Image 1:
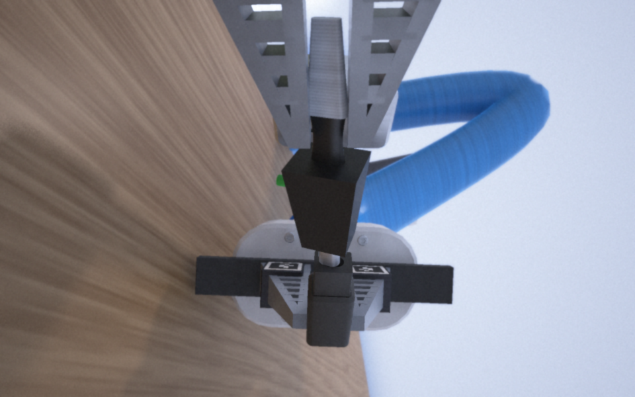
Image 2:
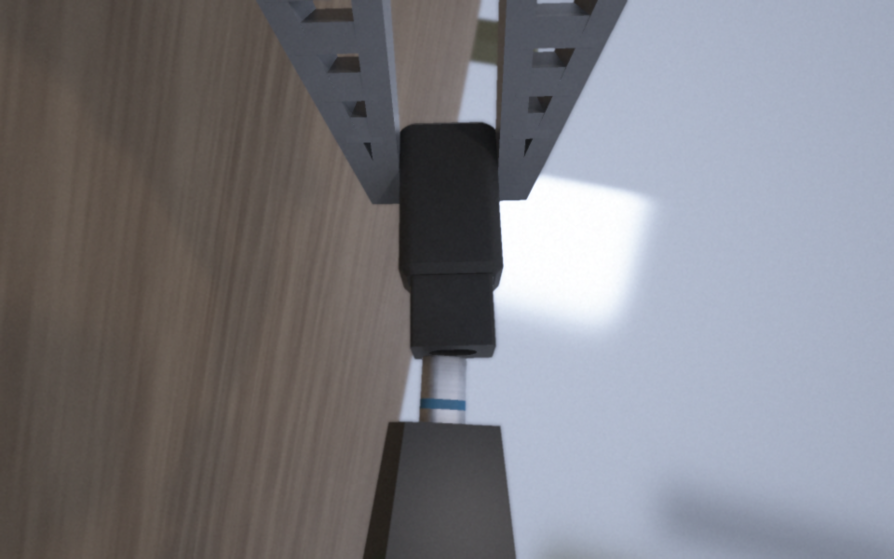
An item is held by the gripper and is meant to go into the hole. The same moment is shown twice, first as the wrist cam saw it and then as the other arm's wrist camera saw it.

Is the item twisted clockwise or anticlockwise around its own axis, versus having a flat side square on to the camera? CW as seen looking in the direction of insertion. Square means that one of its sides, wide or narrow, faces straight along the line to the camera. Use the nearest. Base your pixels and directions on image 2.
Clockwise
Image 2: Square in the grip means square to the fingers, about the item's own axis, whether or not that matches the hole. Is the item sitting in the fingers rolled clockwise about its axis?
Yes
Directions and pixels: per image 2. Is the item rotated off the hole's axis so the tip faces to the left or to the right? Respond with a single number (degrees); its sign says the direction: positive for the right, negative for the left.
4
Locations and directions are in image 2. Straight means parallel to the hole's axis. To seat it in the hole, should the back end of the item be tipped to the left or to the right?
right
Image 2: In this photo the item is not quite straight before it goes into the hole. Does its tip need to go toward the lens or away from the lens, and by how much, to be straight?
Away from the lens, 3°
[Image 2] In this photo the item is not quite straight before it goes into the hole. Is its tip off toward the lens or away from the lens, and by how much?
Toward the lens, 3°
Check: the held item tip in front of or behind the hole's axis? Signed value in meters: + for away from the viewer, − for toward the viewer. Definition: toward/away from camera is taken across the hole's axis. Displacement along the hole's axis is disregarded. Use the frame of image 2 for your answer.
0.000
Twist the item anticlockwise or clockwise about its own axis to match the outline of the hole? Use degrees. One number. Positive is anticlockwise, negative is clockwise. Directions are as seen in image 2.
18
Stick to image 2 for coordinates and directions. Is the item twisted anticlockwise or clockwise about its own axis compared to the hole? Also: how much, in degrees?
Clockwise, 18 deg
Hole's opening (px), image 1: [333, 261]
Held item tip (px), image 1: [329, 261]
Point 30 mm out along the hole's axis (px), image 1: [340, 165]
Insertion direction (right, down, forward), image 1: [-0.04, 0.83, 0.55]
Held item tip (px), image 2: [444, 357]
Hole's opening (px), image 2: [453, 352]
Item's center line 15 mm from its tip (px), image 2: [439, 484]
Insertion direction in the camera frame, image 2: [-0.02, -0.94, 0.34]
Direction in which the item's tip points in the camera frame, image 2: [0.04, -0.95, 0.30]
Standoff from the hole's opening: 0.001 m
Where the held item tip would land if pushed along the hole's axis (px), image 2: [444, 353]
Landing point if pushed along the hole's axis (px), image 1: [329, 262]
